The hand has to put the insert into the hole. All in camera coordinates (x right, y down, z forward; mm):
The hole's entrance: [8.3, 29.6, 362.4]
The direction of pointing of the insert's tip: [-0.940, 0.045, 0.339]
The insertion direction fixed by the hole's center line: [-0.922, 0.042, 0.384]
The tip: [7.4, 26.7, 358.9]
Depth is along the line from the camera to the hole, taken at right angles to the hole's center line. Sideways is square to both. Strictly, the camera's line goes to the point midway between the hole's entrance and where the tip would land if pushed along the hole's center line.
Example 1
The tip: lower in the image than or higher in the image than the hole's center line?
Higher

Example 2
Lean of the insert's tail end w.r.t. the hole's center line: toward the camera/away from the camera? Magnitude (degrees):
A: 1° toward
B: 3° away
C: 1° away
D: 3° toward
B

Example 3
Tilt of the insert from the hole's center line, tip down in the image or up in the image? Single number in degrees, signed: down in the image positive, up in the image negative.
0

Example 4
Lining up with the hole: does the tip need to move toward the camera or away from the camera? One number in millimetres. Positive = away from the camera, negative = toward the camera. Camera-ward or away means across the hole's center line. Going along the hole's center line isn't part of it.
+3.7
